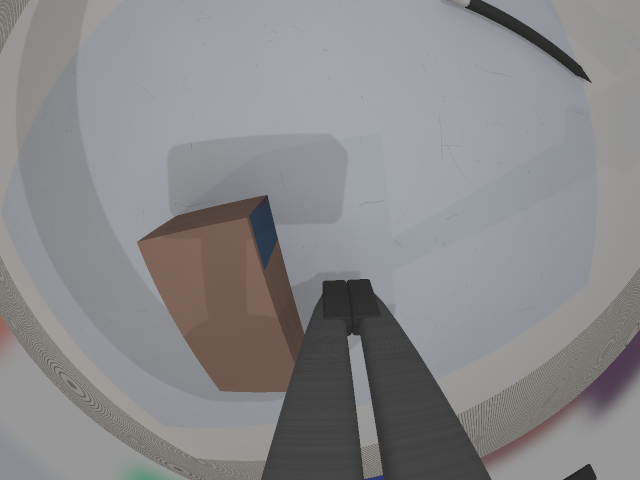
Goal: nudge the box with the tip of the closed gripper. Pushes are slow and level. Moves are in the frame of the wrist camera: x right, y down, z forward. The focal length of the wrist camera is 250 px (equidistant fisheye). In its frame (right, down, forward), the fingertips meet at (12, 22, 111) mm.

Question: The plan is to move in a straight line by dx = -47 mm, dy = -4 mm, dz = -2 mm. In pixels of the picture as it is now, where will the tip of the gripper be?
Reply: (243, 278)

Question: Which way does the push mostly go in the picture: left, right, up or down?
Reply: left

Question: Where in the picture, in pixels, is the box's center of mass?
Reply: (236, 308)

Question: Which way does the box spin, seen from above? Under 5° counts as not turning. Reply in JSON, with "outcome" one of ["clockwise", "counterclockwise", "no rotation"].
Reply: {"outcome": "counterclockwise"}

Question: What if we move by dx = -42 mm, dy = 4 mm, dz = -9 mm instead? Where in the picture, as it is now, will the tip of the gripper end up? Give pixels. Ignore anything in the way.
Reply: (248, 299)
